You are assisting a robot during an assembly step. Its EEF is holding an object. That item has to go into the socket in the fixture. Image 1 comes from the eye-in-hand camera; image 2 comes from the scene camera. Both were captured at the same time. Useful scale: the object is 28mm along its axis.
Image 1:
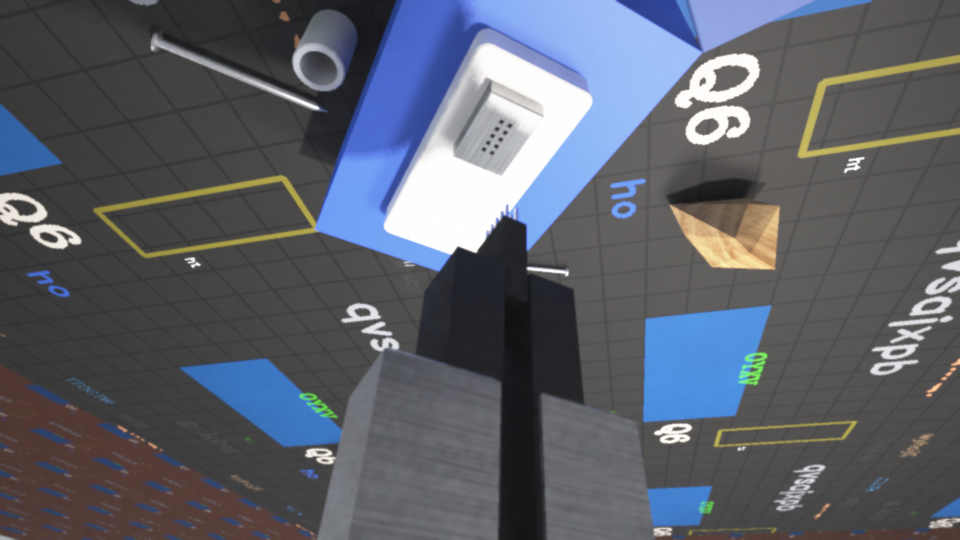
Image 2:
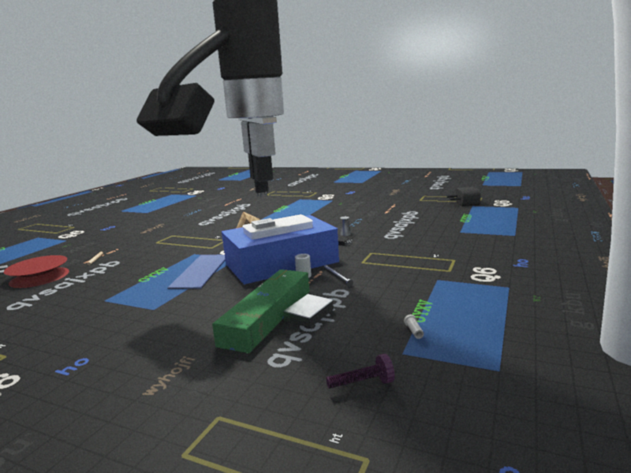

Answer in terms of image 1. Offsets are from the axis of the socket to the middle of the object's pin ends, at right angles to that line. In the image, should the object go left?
Yes
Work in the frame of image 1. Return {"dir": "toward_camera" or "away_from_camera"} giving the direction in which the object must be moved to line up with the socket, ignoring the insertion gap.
{"dir": "toward_camera"}
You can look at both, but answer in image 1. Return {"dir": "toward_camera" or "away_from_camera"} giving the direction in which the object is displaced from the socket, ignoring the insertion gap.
{"dir": "away_from_camera"}
